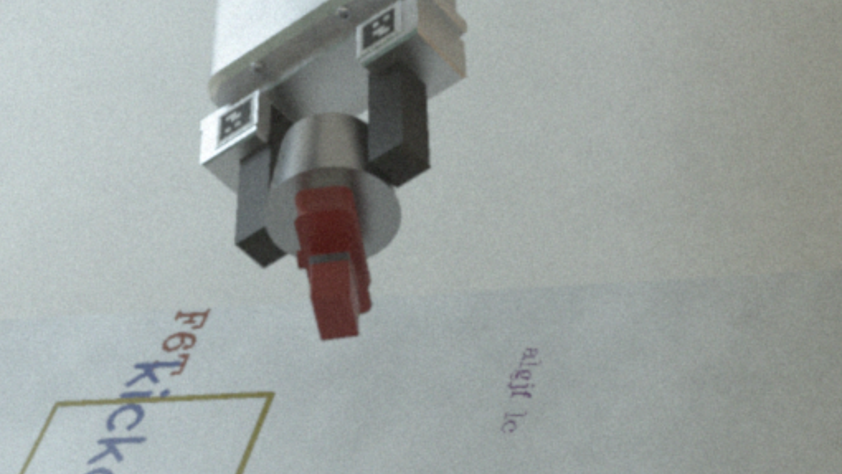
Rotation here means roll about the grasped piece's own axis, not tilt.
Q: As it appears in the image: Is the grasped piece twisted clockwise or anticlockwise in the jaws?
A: clockwise

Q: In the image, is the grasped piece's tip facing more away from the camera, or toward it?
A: toward

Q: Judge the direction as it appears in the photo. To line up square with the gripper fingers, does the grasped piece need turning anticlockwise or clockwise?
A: anticlockwise

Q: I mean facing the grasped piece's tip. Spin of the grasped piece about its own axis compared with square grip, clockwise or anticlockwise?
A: clockwise
